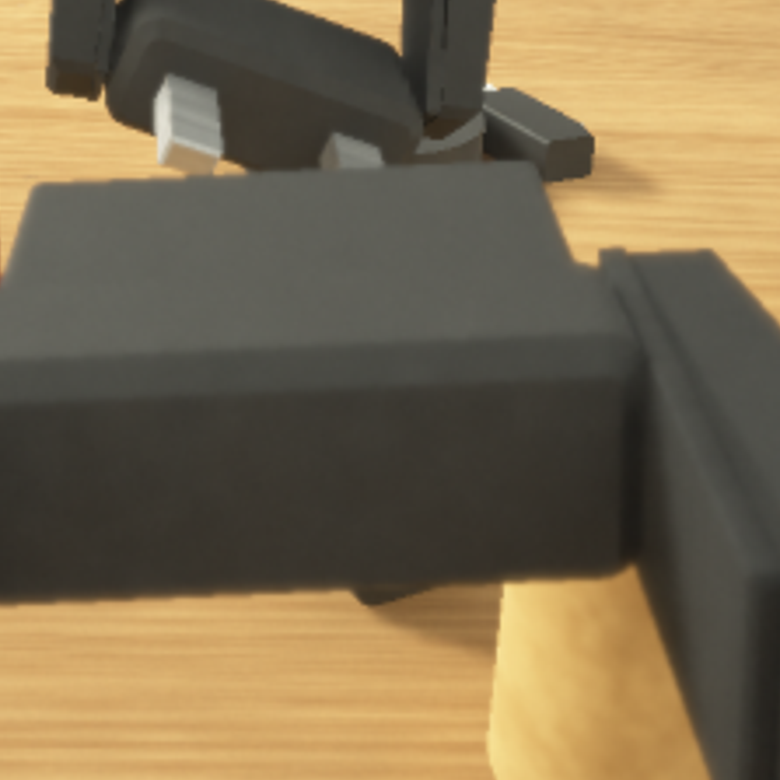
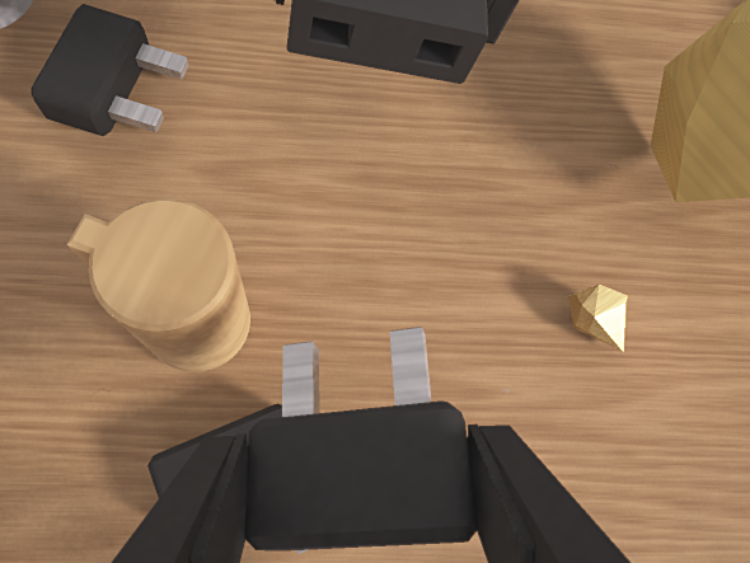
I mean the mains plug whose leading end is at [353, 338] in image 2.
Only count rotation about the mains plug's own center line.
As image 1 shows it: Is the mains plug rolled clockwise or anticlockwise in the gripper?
Clockwise

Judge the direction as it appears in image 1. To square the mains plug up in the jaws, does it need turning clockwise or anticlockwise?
Anticlockwise

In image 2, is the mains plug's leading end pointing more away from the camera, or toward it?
Away
